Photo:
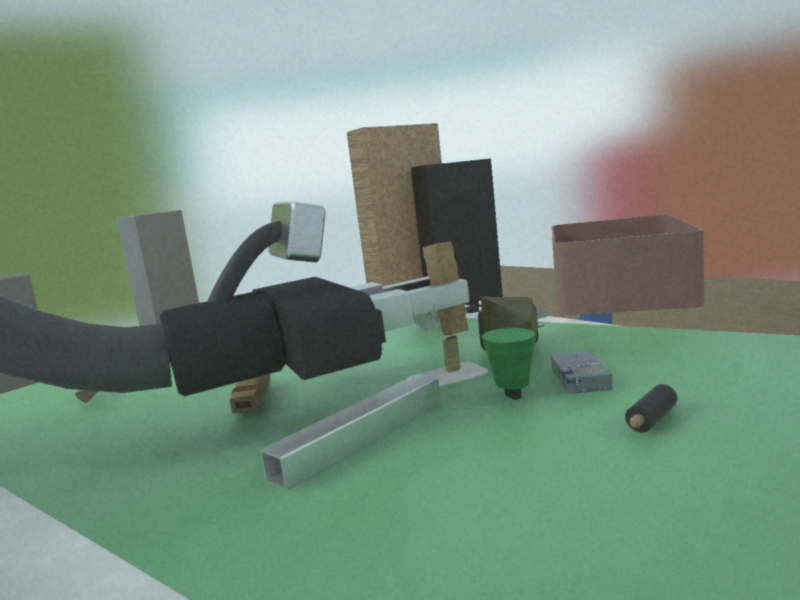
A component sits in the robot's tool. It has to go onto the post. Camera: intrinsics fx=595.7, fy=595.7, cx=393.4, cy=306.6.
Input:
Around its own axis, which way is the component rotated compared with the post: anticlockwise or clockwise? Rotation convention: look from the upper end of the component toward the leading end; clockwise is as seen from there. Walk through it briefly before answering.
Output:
Across its leading end, its midline runs from (447, 335) to (464, 330)
Matched to the post, that would run from (445, 335) to (466, 330)
So it's rolled about 16° anticlockwise
=> Anticlockwise
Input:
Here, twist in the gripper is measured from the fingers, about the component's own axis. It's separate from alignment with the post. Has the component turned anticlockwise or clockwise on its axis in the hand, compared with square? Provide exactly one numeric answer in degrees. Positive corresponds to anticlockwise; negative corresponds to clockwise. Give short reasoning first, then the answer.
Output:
Across its leading end, its midline runs from (447, 335) to (464, 330)
Square in the fingers, that would run from (445, 335) to (466, 330)
So it's rolled about 16° anticlockwise
=> +16
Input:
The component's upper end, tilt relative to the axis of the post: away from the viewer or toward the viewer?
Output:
Away
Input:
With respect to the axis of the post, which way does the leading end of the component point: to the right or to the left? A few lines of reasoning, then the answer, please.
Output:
Leading end at (456, 332)
50 mm back along its center line: (442, 270)
If it were straight, that would be at (449, 270)
The difference has a component of 7.1 px to the left
At about 1.3 px/mm, that's 7.1 / 1.3 = 5.5 mm
Its upper end leans asin(5.5 / 50) = 6° that way, so its leading end points to the right
=> Right
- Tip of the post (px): (449, 336)
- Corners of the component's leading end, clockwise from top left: (442, 335), (458, 330), (469, 329), (453, 334)
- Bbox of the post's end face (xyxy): [444, 335, 455, 337]
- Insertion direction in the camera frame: [0.12, 0.97, 0.20]
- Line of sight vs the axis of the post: 75°
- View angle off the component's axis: 85°
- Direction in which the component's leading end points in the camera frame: [0.21, 0.98, 0.02]
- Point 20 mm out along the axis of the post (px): (447, 311)
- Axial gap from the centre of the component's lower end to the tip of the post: 2.6 mm
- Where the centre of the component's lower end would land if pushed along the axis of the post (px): (456, 336)
